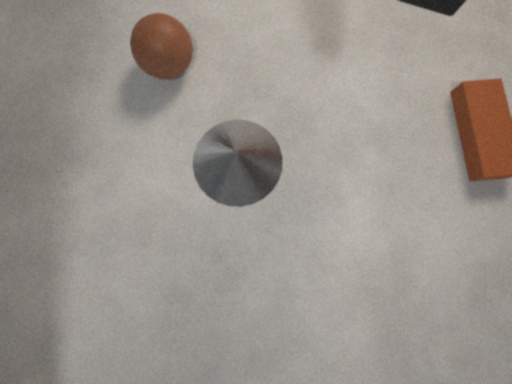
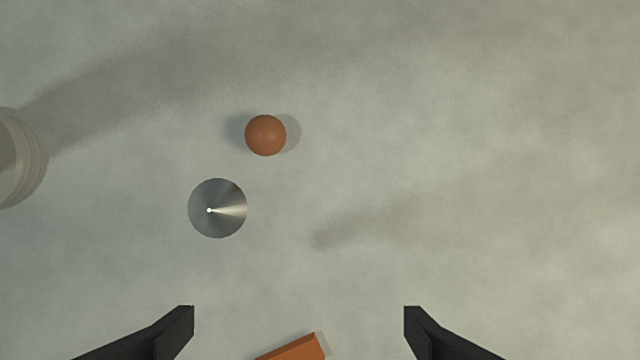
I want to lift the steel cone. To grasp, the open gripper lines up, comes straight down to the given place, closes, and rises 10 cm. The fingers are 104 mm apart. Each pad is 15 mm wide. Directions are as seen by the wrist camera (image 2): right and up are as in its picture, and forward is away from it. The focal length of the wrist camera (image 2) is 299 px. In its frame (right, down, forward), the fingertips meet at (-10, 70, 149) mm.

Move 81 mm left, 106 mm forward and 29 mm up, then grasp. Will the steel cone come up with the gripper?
No.

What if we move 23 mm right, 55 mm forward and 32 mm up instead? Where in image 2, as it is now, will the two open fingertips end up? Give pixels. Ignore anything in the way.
(262, 234) and (414, 235)

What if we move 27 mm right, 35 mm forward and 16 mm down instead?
(262, 319) and (431, 319)

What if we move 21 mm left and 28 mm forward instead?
(179, 297) and (355, 298)

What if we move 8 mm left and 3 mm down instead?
(177, 326) and (386, 326)
